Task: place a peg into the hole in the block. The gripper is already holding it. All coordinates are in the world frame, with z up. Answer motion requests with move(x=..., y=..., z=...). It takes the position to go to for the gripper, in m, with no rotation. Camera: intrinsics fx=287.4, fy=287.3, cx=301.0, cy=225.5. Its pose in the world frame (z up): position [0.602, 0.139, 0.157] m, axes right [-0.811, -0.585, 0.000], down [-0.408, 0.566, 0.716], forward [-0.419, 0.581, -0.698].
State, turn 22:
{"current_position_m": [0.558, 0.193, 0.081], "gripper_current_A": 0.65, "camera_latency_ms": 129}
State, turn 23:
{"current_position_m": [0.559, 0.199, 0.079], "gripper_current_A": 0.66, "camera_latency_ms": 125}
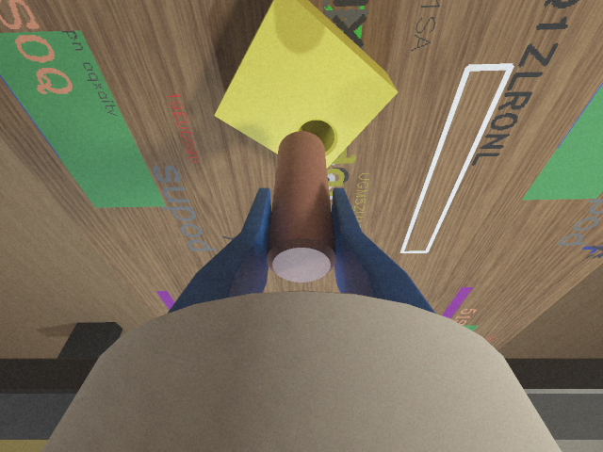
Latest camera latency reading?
125 ms
